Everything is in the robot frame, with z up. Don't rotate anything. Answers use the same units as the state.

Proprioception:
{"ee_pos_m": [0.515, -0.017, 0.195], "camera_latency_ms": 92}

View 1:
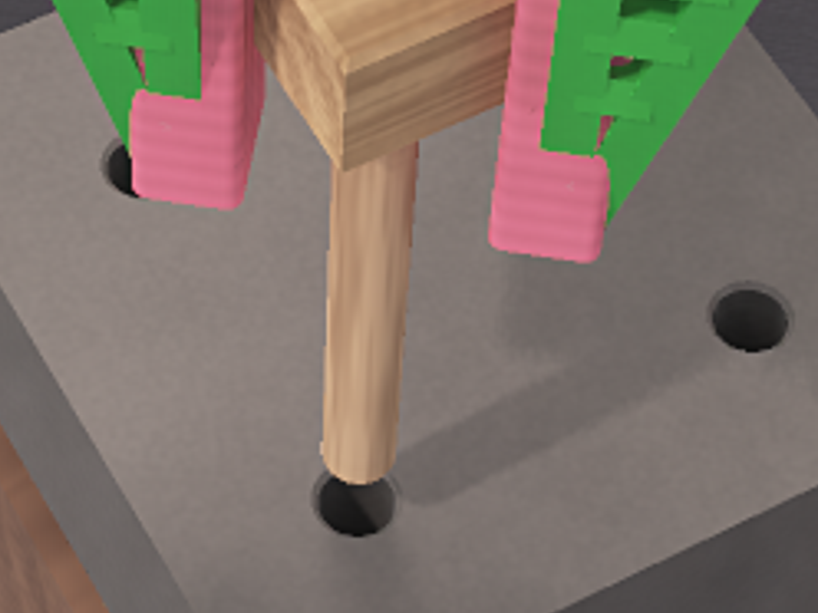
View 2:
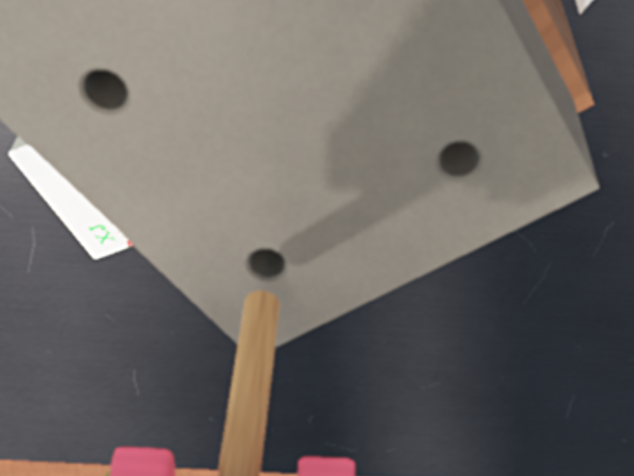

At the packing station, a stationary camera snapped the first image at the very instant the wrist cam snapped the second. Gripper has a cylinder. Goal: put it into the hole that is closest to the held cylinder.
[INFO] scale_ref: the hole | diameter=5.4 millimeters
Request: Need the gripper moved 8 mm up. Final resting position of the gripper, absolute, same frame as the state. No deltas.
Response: [0.515, -0.017, 0.203]
